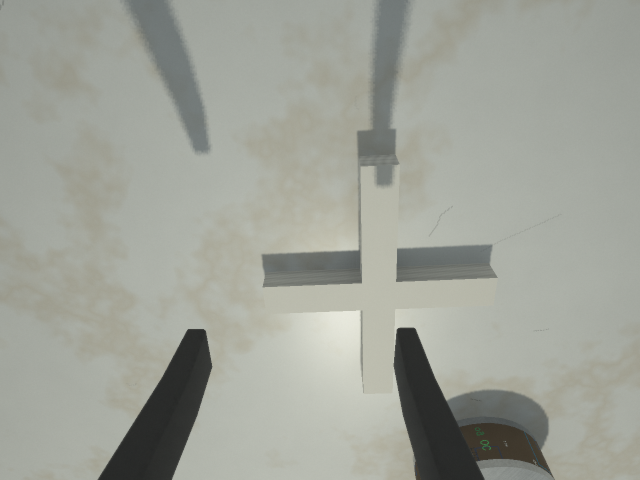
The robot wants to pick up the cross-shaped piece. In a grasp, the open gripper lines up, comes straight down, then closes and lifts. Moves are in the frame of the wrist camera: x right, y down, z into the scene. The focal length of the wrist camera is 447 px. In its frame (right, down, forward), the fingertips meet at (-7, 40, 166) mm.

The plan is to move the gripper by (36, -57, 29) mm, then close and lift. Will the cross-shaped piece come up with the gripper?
No.
